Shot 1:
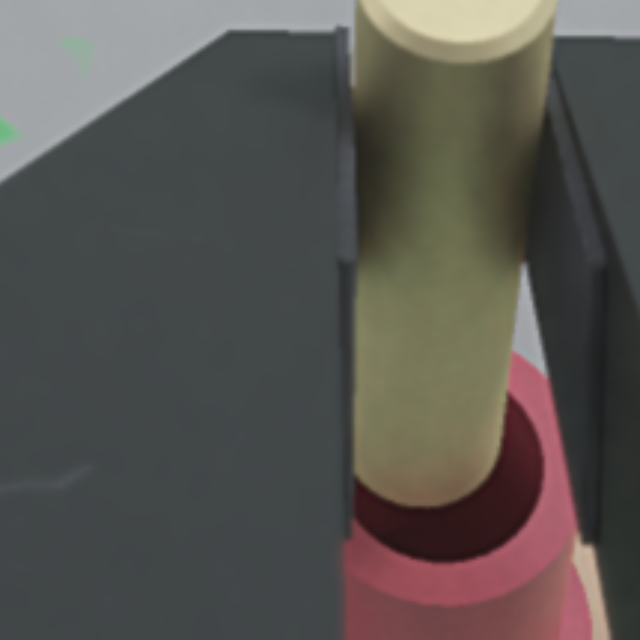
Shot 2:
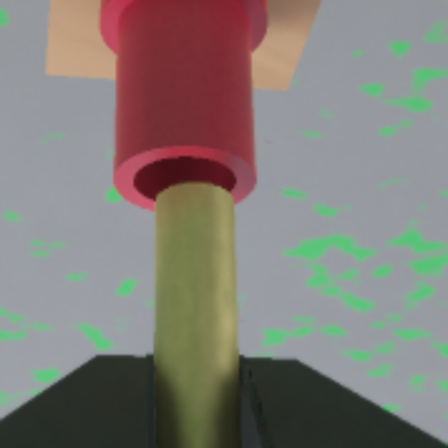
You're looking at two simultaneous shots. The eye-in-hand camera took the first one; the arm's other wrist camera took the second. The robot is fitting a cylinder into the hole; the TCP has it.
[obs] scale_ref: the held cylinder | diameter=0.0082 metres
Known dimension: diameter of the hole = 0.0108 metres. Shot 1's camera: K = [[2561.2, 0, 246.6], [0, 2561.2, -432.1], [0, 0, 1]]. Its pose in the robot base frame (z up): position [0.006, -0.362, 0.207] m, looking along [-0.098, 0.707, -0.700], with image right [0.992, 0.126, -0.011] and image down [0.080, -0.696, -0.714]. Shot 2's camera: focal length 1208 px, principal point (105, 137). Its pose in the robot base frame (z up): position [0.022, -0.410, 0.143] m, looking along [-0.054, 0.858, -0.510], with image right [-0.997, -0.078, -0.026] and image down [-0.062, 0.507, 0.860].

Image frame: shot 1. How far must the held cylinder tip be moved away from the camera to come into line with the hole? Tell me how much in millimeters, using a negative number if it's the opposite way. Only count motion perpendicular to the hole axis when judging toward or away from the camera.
-0.6
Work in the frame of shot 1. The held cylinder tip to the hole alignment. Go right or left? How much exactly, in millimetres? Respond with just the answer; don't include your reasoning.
Right, 1.1 mm
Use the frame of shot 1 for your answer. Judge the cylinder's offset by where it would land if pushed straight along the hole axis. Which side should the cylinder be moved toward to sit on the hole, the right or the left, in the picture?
right
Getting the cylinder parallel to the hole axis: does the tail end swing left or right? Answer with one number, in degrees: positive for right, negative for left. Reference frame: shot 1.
0
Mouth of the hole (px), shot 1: (439, 461)
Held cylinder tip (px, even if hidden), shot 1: (419, 434)
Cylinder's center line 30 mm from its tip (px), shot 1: (447, 101)
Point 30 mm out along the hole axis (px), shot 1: (468, 133)
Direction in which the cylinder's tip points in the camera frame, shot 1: [0.01, 0.71, 0.70]
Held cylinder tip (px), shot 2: (194, 197)
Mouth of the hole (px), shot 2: (184, 181)
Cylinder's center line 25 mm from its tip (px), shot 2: (196, 433)
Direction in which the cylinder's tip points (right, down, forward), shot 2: [0.03, -0.86, 0.51]
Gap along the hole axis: 1.4 mm
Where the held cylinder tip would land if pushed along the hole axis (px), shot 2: (194, 185)
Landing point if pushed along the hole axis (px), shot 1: (418, 447)
